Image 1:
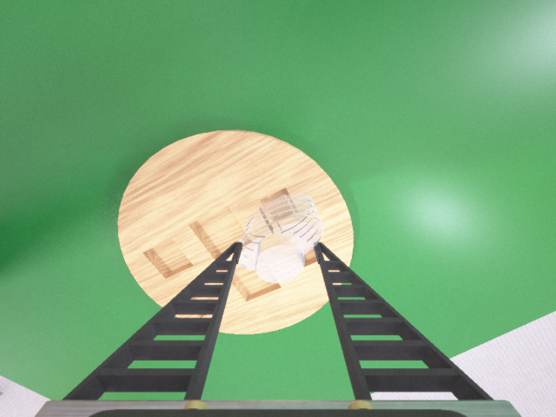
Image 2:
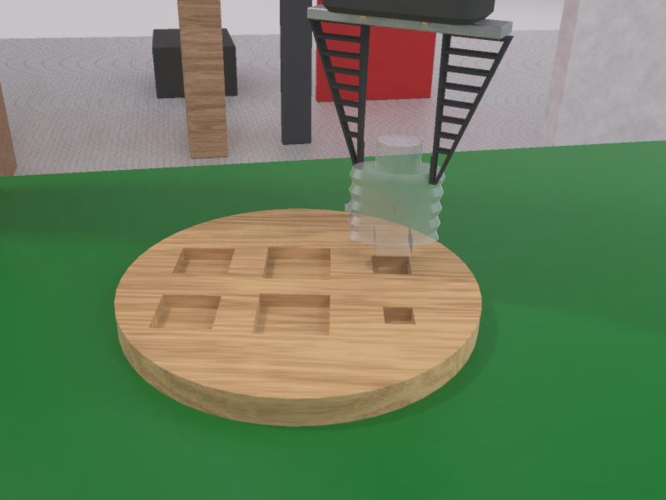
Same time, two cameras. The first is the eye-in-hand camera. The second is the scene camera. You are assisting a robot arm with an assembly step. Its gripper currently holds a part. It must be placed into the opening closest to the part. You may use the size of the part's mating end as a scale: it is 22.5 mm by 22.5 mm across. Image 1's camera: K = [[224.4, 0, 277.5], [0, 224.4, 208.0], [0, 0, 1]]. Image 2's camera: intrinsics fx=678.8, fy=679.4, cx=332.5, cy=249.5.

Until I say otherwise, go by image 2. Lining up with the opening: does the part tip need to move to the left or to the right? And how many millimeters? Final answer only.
right, 0.3 mm
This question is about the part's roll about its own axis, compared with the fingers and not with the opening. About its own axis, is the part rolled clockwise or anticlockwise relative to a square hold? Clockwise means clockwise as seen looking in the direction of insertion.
anticlockwise
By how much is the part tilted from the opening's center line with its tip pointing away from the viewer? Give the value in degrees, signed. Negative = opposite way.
0
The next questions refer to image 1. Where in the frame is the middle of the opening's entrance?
(279, 205)
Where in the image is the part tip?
(279, 211)
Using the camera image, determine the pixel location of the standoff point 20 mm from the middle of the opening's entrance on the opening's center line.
(279, 215)
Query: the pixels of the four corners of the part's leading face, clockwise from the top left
(261, 206), (284, 194), (296, 216), (273, 227)
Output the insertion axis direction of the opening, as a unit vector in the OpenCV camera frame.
[0.00, -0.38, 0.92]
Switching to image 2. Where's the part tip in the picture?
(391, 248)
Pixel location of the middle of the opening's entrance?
(391, 264)
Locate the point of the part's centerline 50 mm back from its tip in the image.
(397, 174)
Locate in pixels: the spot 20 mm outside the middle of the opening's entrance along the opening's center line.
(393, 236)
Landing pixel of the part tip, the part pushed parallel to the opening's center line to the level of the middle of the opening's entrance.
(390, 264)
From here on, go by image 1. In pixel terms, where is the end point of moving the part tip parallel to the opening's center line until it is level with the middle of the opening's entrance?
(278, 205)
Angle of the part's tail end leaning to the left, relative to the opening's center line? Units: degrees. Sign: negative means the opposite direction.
0
